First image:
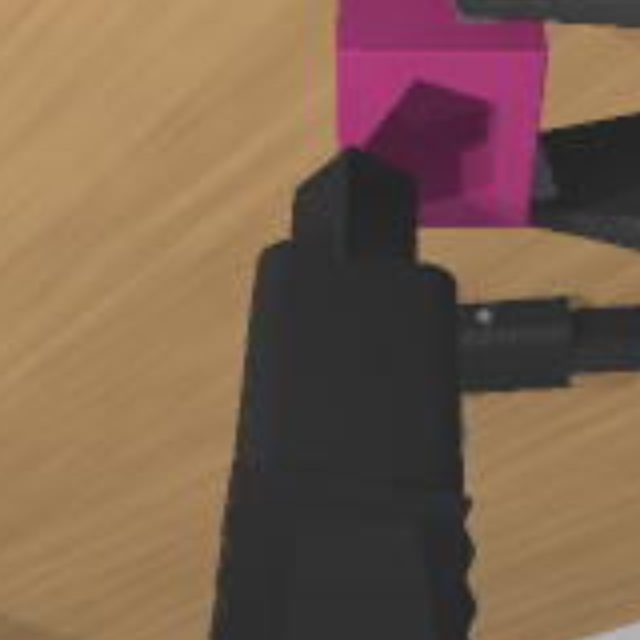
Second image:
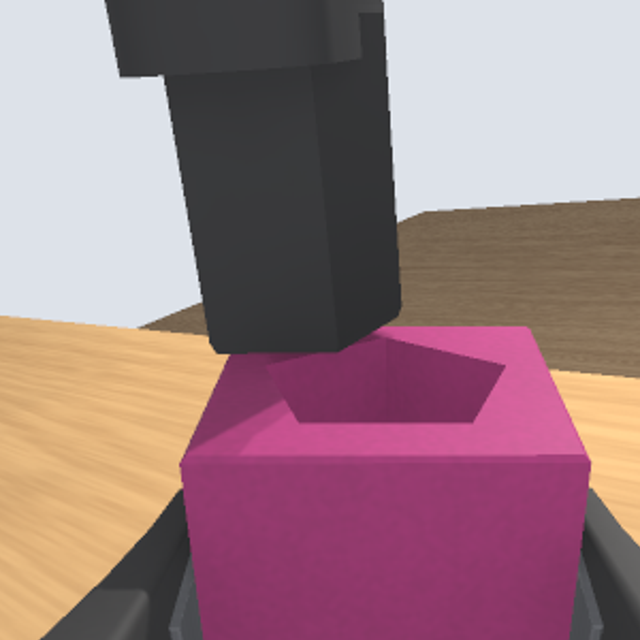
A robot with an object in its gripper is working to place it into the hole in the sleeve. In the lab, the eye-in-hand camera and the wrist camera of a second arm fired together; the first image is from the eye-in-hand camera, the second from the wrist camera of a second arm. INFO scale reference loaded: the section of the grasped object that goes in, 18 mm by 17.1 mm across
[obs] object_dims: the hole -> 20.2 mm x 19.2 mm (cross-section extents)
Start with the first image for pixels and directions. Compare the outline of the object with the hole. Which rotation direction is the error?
Clockwise
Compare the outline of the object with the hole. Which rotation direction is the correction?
Counterclockwise
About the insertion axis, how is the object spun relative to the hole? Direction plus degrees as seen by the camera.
CW 11°
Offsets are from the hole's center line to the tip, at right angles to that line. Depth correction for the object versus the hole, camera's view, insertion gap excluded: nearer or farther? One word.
nearer
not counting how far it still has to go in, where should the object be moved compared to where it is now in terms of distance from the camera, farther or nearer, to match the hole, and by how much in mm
nearer, 7.4 mm
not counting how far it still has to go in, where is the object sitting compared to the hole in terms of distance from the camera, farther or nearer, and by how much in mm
farther, 7.4 mm
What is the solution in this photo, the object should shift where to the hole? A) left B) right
B
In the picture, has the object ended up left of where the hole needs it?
Yes
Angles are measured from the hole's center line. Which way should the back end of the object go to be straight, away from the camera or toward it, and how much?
Toward the camera, 4 degrees.
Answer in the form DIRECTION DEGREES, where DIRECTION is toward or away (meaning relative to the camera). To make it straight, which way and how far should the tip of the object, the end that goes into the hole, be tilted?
away 4
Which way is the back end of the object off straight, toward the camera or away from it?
Away from the camera, by 4°.
